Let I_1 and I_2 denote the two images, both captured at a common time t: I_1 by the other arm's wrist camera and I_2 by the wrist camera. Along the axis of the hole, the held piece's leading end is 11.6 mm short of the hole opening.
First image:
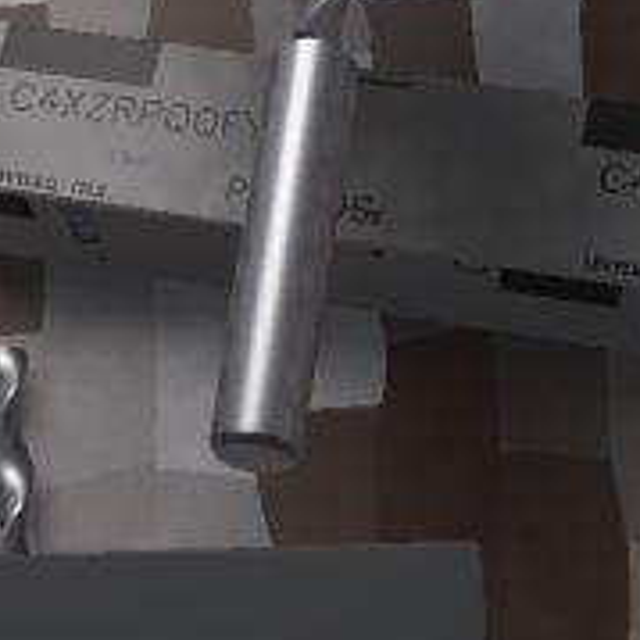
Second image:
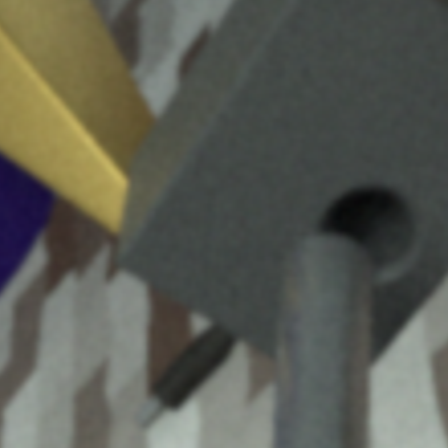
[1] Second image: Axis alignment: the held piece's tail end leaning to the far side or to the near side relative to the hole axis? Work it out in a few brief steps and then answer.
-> If it were straight, the held piece would be seen about 28° from end-on
It's seen about 39° from end-on
Its tail end leans 39 - 28 = 11° to the far side, so its leading end points to the near side
So: Far side
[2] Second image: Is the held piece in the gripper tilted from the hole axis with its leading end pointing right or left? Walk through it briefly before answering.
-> Leading end at (327,265)
20 mm back along its center line: (321,408)
If it were straight, that would be at (330,373)
The difference has a component of 10.7 px left
At about 11.21 px/mm, that's 10.7 / 11.21 = 1.0 mm
Its tail end leans asin(1.0 / 20) = 3° that way, so its leading end points right
So: Right
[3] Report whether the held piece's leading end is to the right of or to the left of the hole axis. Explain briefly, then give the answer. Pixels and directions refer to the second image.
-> Leading end at (327,265), hole at (371,235)
Gap along the axis ≈ 11.6 mm
Pushed straight in, it lands at (326,210)
Its miss has a component of 43.6 px left
Scale that way ≈ 9.76 px/mm
Offset = 43.6 / 9.76 = 4.5 mm
So: Left
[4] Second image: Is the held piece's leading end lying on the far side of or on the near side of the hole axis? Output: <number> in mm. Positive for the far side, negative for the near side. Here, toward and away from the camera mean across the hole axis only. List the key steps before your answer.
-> The second image: leading end at (327,265), hole at (371,235)
The first image: leading end at (253,458), hole at (253,597)
Let g be the gap along the axis, d the offset away from the second image's camera, and s the offset to the right in the second image
s ≈ -4.5 mm
In the second image it looks 2.3 mm out along the axis: 0.45 g + 0.89 d + 0.02 s = 2.3
In the first image it looks 12.5 mm out along the axis: 0.98 g - 0.13 d - 0.16 s = 12.5
Solving: g = 11.6 mm, d = -3.2 mm
So: -3.2
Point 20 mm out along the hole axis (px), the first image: (247,389)
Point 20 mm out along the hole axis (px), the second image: (377,334)
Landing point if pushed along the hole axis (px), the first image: (257,584)
